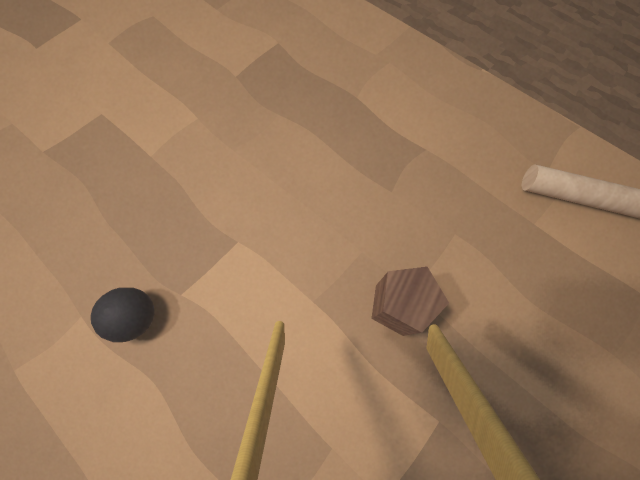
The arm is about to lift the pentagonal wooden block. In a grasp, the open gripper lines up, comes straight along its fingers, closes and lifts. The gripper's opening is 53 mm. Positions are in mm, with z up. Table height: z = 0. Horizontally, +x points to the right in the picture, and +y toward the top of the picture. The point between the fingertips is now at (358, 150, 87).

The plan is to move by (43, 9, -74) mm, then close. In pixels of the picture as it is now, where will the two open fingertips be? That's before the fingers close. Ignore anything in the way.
(368, 324) and (456, 326)

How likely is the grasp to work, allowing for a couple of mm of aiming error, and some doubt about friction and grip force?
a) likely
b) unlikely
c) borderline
c

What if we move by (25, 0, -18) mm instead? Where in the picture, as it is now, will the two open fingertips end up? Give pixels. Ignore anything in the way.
(346, 335) and (470, 338)

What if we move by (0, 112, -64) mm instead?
(300, 168) and (377, 169)

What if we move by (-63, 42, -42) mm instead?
(180, 256) and (277, 258)

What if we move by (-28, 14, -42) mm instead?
(240, 309) and (343, 311)
